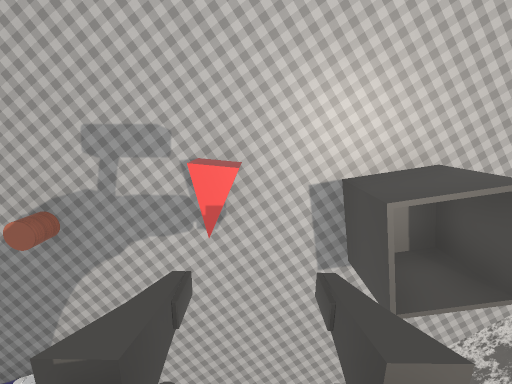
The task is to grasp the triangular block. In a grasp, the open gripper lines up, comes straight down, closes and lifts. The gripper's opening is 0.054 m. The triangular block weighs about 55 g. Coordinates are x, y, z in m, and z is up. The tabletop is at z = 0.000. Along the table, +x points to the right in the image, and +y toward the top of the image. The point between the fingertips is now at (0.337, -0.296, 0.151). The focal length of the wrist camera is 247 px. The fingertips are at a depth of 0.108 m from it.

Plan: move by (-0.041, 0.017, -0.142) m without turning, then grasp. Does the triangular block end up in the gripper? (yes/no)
yes

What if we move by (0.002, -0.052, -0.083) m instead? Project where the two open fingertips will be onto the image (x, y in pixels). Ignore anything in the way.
(223, 279) and (290, 280)

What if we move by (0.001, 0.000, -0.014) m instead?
(201, 265) and (310, 267)
